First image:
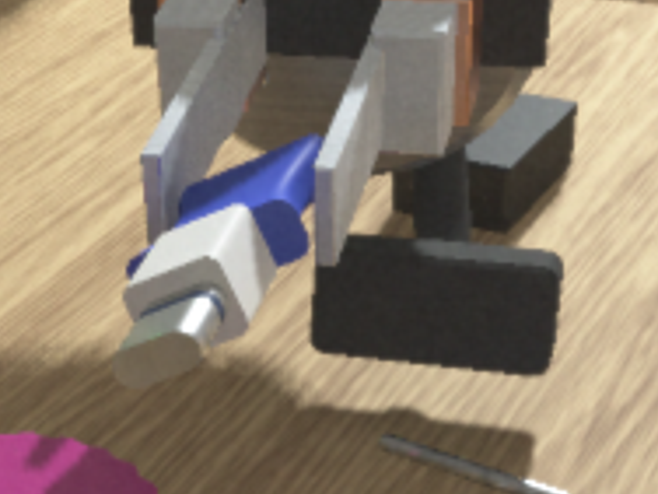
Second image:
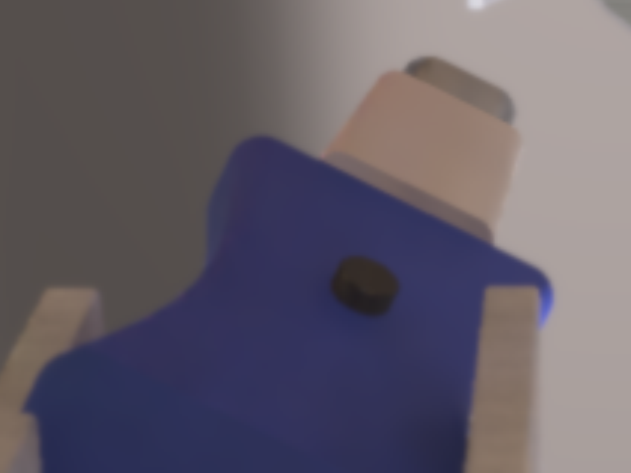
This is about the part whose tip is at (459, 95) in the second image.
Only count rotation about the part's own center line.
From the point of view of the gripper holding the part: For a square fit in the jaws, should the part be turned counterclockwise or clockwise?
counterclockwise
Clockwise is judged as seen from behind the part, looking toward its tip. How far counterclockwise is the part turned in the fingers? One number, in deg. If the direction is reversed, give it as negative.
-26
